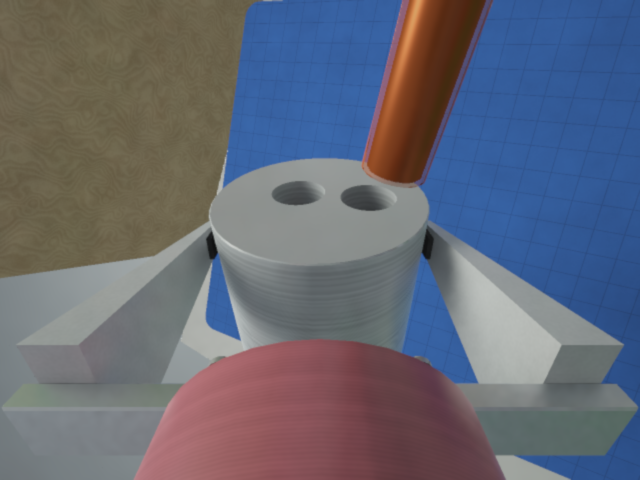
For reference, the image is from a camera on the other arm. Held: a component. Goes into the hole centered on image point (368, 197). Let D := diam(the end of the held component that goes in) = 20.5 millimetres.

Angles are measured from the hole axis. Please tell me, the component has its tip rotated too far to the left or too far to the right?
Too far to the left.
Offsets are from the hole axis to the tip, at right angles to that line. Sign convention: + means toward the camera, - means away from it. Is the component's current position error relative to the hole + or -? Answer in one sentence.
The error is +.
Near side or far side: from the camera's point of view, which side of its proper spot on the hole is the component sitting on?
Near side
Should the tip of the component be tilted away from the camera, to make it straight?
Yes
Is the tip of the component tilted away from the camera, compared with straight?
No
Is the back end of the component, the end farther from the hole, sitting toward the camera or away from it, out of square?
Away from it
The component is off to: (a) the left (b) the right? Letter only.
b
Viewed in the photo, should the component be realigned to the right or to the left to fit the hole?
Left
